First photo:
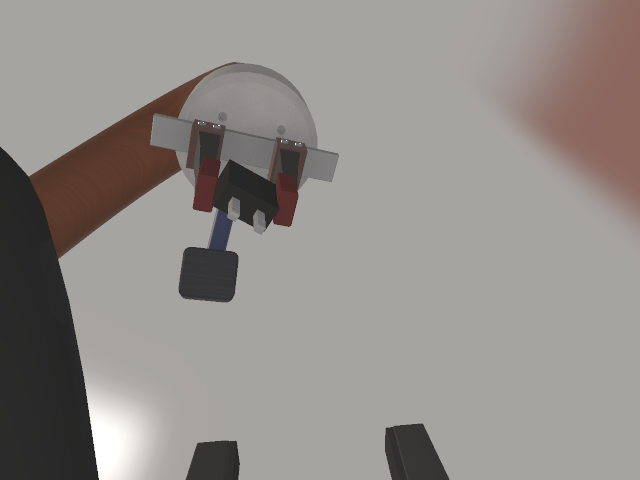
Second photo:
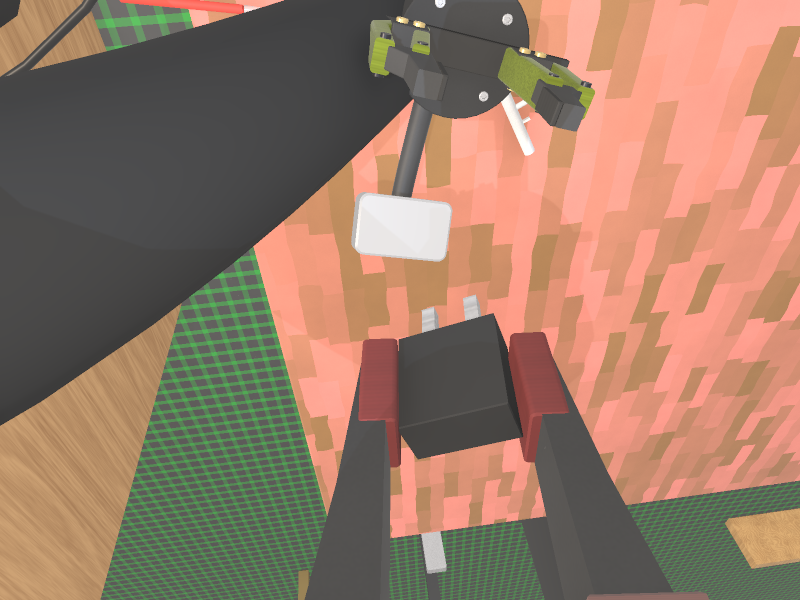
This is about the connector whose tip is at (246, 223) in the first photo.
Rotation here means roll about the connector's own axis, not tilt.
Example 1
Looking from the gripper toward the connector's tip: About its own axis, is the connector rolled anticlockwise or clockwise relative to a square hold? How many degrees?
19° anticlockwise
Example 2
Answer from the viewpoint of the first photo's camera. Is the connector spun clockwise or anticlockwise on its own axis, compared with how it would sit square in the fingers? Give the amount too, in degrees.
19° clockwise
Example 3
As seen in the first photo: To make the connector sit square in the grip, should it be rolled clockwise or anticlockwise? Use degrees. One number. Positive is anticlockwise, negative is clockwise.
19
